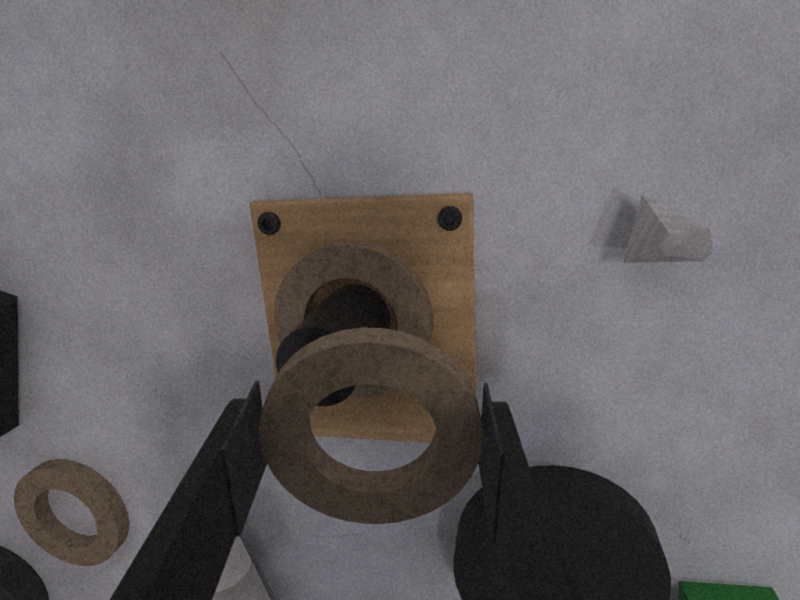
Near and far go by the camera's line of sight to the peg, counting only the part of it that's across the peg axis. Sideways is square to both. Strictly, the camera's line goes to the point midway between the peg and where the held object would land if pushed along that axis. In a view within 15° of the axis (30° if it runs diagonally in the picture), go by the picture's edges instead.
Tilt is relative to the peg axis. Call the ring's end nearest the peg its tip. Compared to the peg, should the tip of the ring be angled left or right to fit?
Right.
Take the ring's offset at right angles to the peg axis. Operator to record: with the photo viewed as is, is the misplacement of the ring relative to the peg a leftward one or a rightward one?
Rightward
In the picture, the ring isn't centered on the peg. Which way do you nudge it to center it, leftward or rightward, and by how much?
Leftward, 16 mm
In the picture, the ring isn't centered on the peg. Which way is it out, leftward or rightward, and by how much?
Rightward, 16 mm
